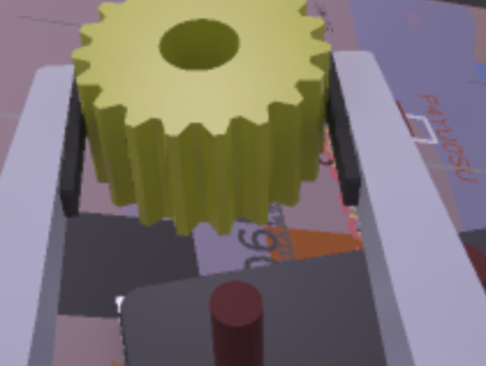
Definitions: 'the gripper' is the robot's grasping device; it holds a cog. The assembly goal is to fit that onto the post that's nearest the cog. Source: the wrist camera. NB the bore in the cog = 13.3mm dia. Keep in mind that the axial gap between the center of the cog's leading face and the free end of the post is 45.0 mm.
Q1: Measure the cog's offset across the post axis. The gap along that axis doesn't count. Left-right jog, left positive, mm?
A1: -4 mm
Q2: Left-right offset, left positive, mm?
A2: 4 mm
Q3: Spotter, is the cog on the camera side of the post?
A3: No
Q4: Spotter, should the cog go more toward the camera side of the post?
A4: Yes
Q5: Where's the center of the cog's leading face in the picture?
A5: (206, 144)
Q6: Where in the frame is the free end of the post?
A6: (236, 303)
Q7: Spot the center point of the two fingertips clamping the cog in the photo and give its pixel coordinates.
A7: (202, 69)
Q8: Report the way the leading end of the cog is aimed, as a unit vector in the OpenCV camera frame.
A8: [0.10, 0.73, 0.68]
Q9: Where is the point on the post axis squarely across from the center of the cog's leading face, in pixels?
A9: (230, 160)
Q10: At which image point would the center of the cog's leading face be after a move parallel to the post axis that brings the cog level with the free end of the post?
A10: (216, 286)
